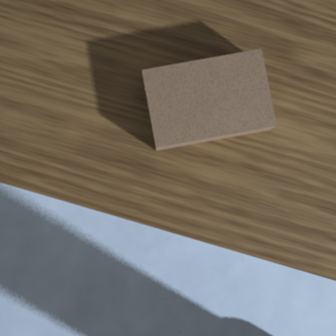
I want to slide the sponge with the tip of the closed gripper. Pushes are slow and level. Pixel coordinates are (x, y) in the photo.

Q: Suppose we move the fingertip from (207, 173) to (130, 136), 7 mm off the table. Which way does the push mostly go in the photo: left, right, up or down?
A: left

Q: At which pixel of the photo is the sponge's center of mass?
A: (207, 101)

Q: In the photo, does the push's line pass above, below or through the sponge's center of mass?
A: Below it

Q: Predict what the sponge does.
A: It slides, and turns clockwise by about 15° (seen from above).
